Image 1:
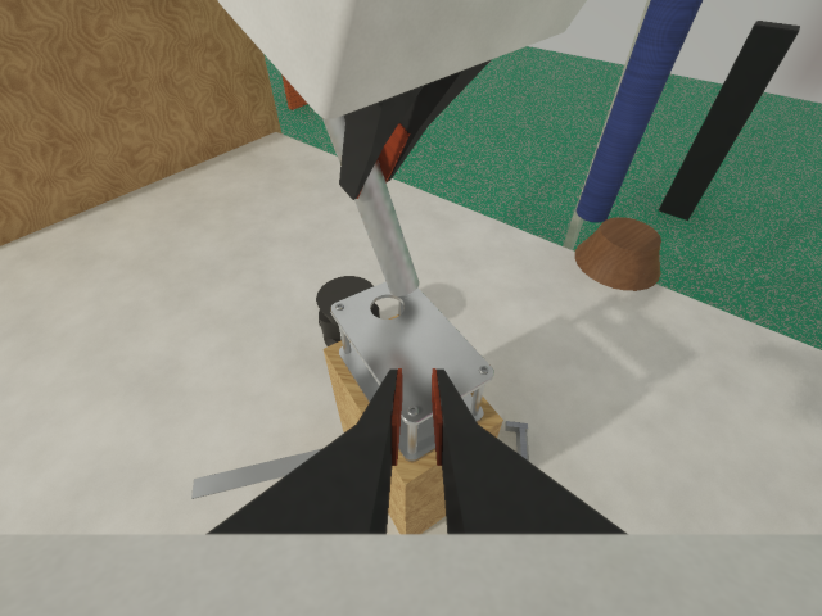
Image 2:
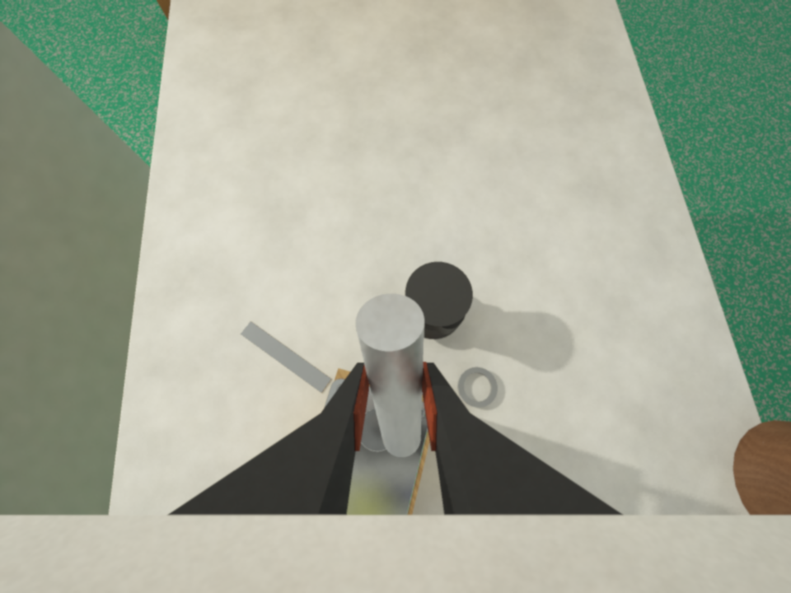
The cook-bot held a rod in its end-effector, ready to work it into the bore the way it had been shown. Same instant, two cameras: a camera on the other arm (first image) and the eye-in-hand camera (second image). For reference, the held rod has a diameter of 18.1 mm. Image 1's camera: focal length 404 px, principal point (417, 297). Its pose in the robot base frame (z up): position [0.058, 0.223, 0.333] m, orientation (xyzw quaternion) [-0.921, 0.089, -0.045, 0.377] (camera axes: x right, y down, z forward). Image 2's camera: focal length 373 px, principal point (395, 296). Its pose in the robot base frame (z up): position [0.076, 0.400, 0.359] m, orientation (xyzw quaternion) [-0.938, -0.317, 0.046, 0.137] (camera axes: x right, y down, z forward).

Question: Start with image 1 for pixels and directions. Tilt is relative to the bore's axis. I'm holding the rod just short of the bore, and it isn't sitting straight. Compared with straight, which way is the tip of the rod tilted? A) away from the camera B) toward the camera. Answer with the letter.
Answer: B

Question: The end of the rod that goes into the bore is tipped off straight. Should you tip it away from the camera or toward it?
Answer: away

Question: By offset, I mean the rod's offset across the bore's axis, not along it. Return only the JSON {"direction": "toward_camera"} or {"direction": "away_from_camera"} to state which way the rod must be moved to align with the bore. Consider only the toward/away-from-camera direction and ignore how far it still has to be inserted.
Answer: {"direction": "toward_camera"}

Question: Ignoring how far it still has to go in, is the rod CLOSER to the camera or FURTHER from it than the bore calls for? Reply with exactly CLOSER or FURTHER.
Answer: FURTHER

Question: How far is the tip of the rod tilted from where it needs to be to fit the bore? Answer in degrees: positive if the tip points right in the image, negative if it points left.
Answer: +16°

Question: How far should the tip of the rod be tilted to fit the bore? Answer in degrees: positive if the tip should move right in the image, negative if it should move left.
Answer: -16°
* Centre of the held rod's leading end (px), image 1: (404, 287)
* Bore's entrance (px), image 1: (387, 306)
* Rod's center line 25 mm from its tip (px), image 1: (391, 250)
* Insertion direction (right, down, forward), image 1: [-0.02, 0.70, 0.71]
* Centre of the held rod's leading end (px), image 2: (401, 437)
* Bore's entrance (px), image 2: (377, 429)
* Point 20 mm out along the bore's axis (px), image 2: (375, 432)
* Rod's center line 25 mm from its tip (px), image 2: (399, 419)
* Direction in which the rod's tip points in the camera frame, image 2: [0.04, 0.61, 0.79]
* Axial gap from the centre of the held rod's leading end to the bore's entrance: 9.2 mm
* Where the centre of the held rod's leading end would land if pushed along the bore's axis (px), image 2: (401, 435)
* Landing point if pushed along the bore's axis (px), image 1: (404, 298)

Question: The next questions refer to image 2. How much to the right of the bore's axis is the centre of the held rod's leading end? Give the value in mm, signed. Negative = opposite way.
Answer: 12.0

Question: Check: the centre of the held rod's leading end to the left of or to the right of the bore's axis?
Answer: Right

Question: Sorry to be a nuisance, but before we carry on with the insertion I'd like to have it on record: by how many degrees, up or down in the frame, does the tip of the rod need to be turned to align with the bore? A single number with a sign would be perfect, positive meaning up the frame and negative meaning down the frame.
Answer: +21°

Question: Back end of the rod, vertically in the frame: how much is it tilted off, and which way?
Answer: 21°, up

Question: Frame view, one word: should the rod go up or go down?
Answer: up

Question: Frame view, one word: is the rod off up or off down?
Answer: down
